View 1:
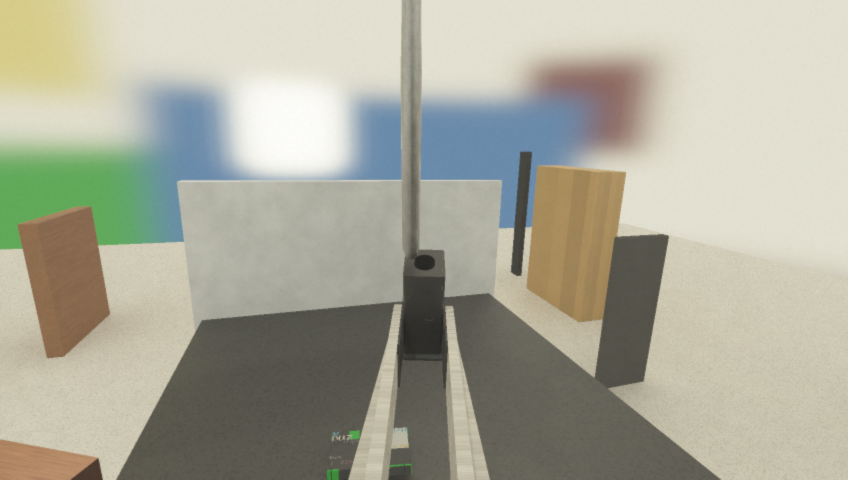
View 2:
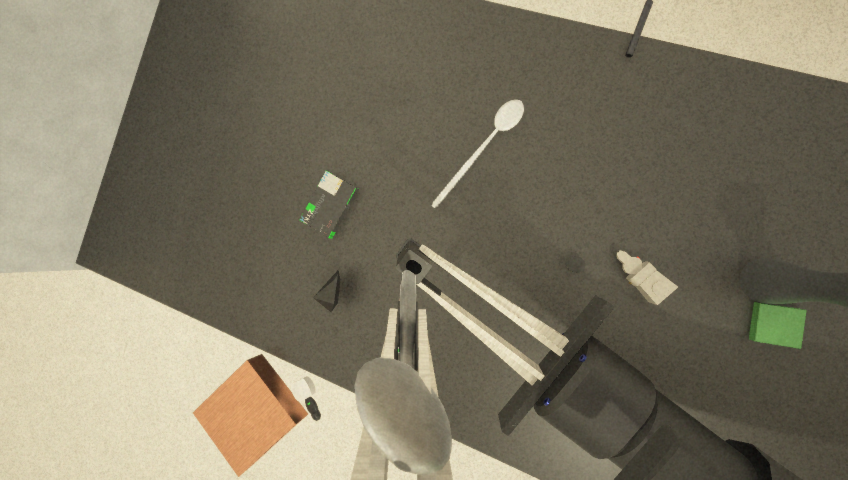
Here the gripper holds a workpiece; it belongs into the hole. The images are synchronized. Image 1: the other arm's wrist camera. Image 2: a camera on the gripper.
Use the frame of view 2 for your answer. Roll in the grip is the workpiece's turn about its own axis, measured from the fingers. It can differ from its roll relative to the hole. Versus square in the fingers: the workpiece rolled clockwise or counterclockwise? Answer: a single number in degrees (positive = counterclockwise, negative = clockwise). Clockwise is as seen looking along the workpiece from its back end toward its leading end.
-31
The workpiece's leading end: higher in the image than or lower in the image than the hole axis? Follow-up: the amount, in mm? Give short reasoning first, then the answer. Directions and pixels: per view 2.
Leading end at [408, 274], hole at [413, 267]
Gap along the axis ≈ 2.8 mm
Pushed straight in, it lands at [409, 273]
Its miss has a component of 6.4 px toward the bottom of the picture
Scale that way ≈ 1.64 px/mm
Offset = 6.4 / 1.64 = 3.9 mm
So: 3.9 mm lower
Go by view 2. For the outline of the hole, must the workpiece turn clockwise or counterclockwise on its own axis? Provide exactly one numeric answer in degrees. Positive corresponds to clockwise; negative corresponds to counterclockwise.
+3
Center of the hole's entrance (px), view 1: [424, 262]
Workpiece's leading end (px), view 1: [410, 255]
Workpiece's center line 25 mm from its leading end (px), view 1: [411, 189]
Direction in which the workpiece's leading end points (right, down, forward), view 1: [-0.02, 0.86, 0.50]
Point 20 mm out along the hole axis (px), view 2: [413, 275]
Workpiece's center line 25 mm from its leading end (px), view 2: [408, 285]
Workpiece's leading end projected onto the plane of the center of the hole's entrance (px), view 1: [410, 262]
